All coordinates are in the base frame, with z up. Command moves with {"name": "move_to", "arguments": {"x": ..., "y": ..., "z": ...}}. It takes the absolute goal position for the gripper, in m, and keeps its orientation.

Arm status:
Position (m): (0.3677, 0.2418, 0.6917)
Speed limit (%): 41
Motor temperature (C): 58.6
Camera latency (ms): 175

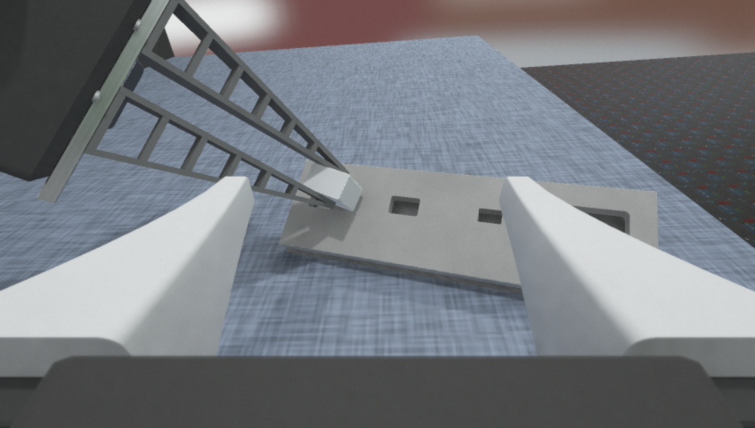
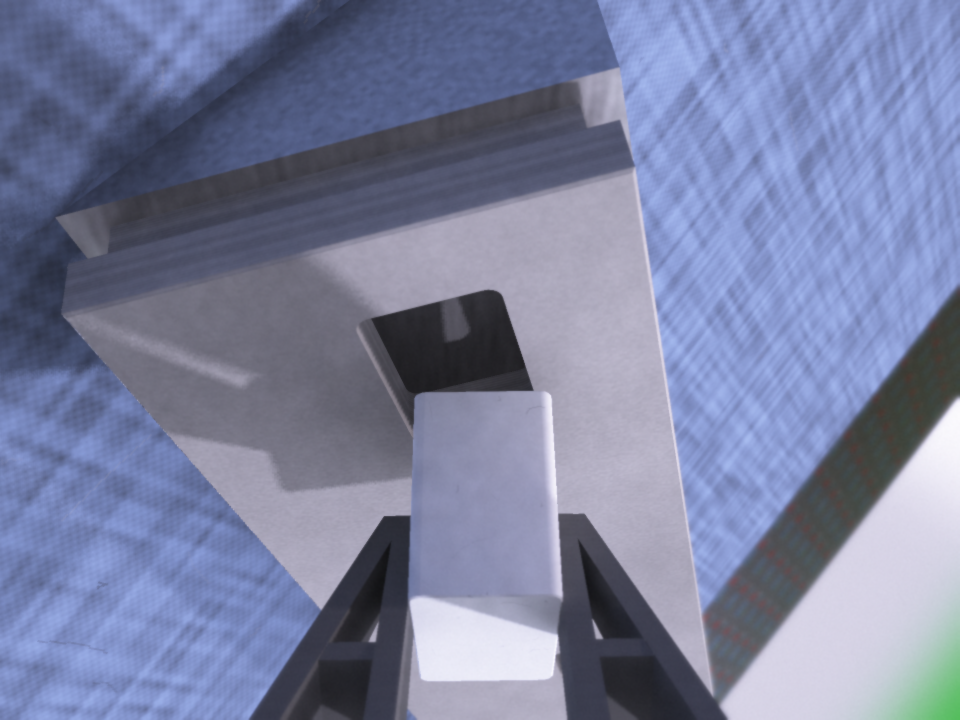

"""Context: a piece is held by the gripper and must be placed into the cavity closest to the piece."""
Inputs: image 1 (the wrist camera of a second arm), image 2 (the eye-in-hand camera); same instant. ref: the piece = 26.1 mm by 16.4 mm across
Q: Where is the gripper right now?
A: (0.3677, 0.2418, 0.6917)
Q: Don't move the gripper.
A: {"name": "move_to", "arguments": {"x": 0.3677, "y": 0.2418, "z": 0.6917}}
